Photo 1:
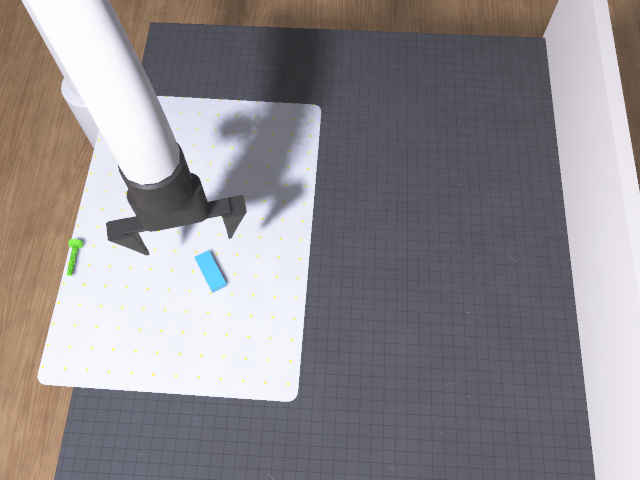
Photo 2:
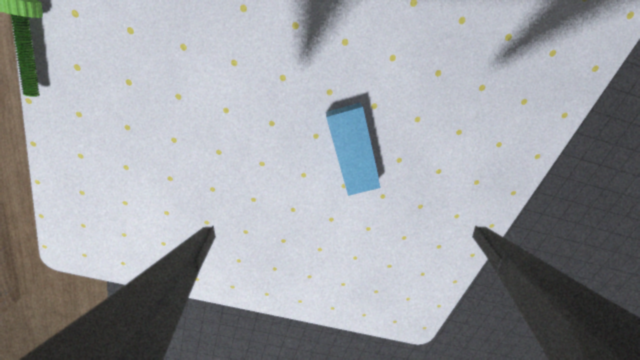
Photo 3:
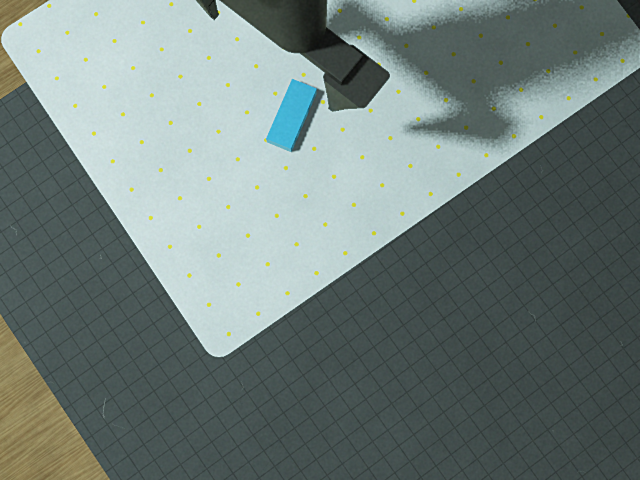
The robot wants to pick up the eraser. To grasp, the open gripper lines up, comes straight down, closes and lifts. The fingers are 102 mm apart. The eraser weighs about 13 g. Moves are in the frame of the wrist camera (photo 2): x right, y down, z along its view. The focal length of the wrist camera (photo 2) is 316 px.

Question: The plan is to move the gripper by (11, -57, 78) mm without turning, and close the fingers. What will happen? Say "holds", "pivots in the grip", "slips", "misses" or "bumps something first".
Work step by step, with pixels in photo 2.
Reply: Open fingertips: (272, 122) and (431, 122)
Their height above the table: 2 mm
Way in: clear.
The fingers overlap it by 10 mm from their tips.
Width at the pads: 24 mm
Once gripped, the pads press on it about 10° from head-on.
Weight: about 13 g
Center of mass: (353, 151), 19 mm horizontally from the middle of where it's gripped
The pads can hold that.
Answer: holds

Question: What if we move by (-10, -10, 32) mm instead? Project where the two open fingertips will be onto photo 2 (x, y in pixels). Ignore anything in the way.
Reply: (216, 200) and (422, 200)
